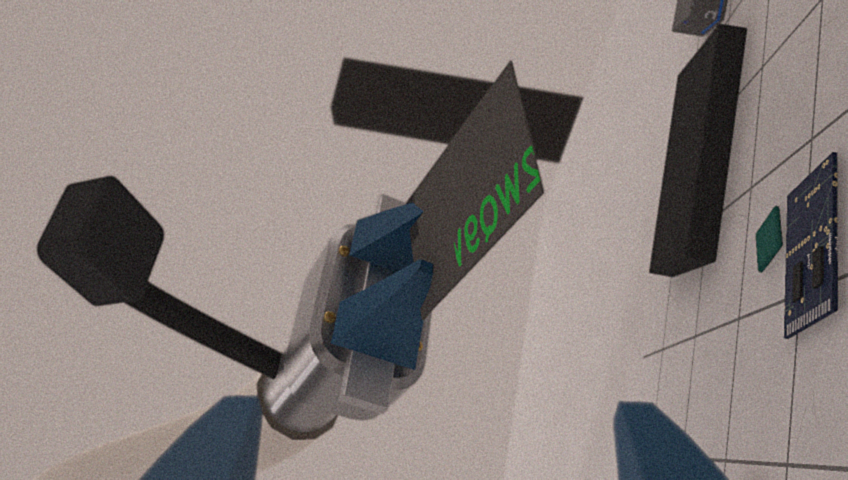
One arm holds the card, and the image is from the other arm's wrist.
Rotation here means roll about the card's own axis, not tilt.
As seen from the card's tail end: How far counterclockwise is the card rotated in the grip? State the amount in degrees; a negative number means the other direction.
-15

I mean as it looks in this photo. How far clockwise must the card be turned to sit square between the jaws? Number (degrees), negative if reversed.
15

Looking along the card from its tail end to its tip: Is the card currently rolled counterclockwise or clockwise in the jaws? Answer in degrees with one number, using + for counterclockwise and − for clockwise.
-15
